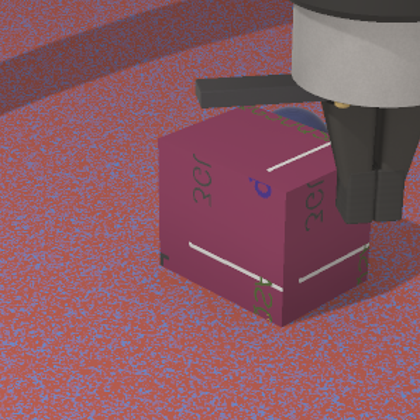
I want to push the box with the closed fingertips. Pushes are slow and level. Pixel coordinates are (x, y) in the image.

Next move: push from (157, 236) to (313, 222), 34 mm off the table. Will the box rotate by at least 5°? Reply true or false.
true
